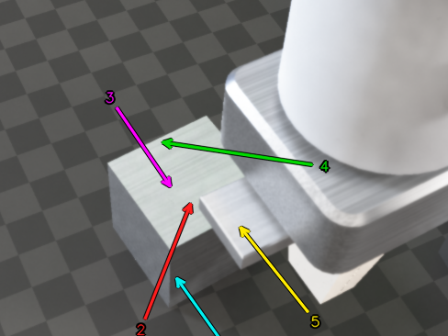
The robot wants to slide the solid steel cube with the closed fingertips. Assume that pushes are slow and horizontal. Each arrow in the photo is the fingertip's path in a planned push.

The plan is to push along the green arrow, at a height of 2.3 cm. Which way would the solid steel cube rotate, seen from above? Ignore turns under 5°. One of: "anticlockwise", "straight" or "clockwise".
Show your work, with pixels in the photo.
The push goes from [311, 164] to [163, 142].
In the photo, it goes mostly left.
The center of mass is at [187, 212].
The push's line passes above the center of mass.
Pushing left, above the center of mass, turns it counterclockwise.
Answer: anticlockwise
